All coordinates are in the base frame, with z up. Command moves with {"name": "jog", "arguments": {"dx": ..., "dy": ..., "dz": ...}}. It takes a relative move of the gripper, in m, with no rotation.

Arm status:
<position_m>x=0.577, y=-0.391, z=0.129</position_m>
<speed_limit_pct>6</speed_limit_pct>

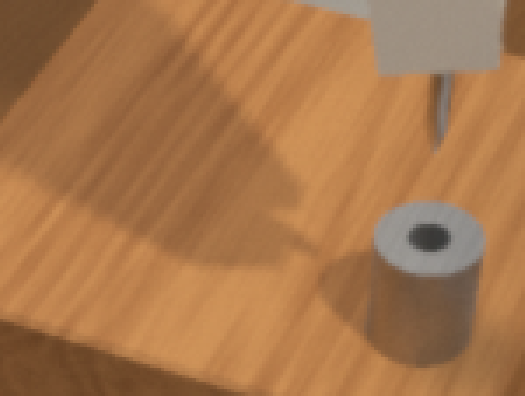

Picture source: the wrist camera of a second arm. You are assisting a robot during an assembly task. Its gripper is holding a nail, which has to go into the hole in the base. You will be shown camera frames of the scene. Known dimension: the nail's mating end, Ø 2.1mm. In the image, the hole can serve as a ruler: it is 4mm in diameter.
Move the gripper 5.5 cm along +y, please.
{"name": "jog", "arguments": {"dx": 0.000, "dy": 0.055, "dz": 0.000}}
